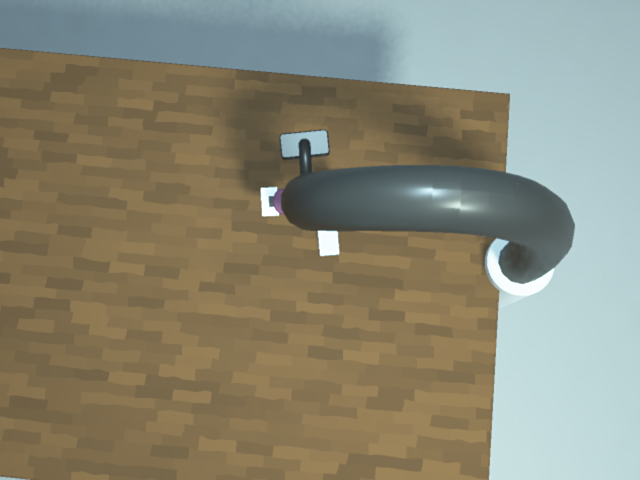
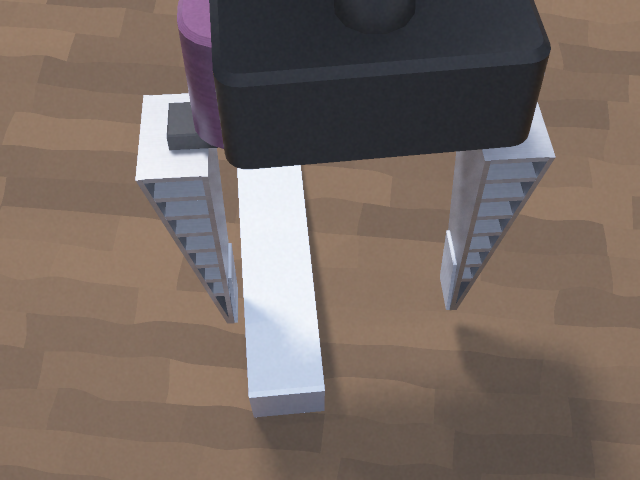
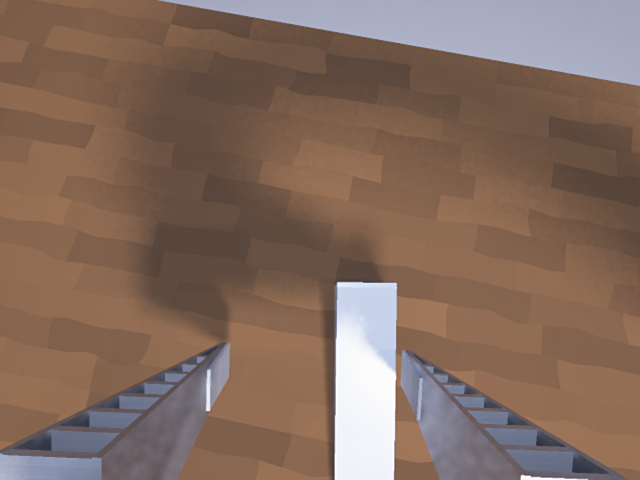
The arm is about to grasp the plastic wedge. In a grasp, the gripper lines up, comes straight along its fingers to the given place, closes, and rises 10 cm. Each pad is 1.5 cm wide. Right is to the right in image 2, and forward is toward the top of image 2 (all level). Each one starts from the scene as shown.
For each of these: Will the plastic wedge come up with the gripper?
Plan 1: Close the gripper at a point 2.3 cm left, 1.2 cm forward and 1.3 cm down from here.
Yes
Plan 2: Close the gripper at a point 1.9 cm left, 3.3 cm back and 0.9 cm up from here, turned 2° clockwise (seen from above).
No
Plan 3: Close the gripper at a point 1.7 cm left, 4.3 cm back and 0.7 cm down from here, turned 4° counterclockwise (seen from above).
Yes
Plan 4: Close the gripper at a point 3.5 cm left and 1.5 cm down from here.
Yes
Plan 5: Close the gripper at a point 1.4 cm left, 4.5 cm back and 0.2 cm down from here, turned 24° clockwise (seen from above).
No
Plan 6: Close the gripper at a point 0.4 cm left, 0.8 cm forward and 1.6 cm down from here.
Yes
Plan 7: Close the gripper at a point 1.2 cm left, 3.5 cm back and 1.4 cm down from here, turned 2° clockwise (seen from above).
Yes
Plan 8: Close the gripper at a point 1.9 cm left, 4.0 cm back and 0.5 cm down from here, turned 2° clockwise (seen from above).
Yes
